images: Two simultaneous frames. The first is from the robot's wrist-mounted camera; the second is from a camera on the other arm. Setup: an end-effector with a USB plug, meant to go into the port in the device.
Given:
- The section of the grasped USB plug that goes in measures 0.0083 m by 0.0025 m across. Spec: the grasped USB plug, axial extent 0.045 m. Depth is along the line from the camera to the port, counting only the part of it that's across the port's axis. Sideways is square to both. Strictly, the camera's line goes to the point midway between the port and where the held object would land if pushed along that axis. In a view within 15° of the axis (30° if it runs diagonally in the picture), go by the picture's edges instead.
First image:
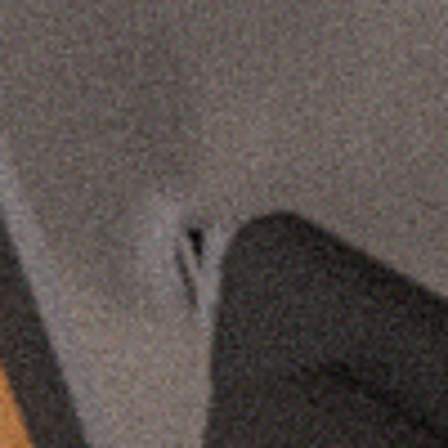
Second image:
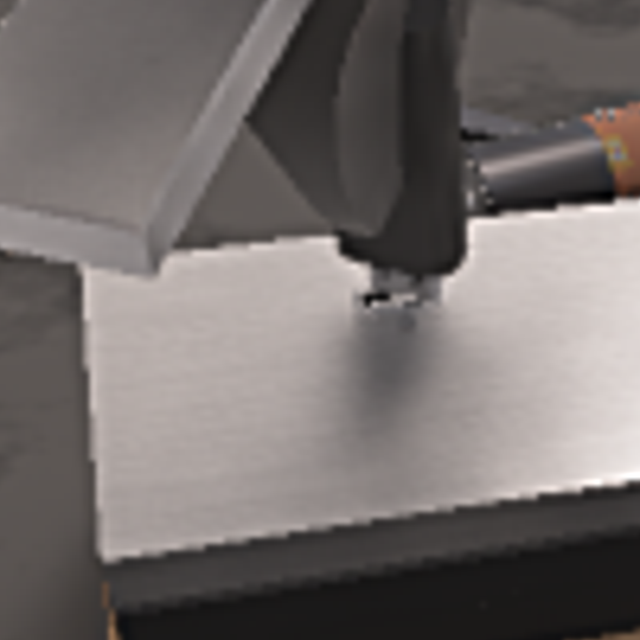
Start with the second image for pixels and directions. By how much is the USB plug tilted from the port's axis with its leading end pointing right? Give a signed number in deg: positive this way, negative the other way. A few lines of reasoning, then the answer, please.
Leading end at (406, 289)
10 mm back along its center line: (401, 231)
If it were straight, that would be at (400, 231)
The difference has a component of 0.5 px right
At about 9.38 px/mm, that's 0.5 / 9.38 = 0.1 mm
Its rear end leans asin(0.1 / 10) = 1° that way, so its leading end points left
Final answer: -1
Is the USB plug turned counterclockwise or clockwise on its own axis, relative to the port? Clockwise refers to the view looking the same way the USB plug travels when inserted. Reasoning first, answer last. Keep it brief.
Across its leading end, its midline runs from (371, 282) to (441, 297)
Matched to the port, that would run from (369, 294) to (443, 285)
So it's rolled about 26° clockwise
Final answer: Clockwise
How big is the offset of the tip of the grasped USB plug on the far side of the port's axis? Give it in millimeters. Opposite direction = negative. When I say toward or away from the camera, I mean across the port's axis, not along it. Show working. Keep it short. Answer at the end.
The second image: leading end at (406, 289), port at (401, 295)
The first image: leading end at (212, 273), port at (199, 276)
Let g be the gap along the axis, d the offset away from the second image's camera, and s the offset to the right in the second image
s ≈ 0.6 mm
In the second image it looks 0.6 mm out along the axis: 0.65 g + 0.76 d = 0.6
In the first image it looks 0.7 mm out along the axis: 0.59 g - 0.43 d - 0.68 s = 0.7
Solving: g = 1.5 mm, d = -0.5 mm
Final answer: -0.5
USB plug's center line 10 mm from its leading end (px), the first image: (277, 319)
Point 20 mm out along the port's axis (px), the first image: (337, 374)
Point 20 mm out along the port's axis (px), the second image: (389, 177)
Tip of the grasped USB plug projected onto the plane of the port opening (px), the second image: (407, 298)
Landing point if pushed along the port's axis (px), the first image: (203, 267)
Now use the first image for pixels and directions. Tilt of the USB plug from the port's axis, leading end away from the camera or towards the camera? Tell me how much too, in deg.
1° away
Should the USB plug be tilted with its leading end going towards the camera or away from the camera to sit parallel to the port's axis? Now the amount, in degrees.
1° towards
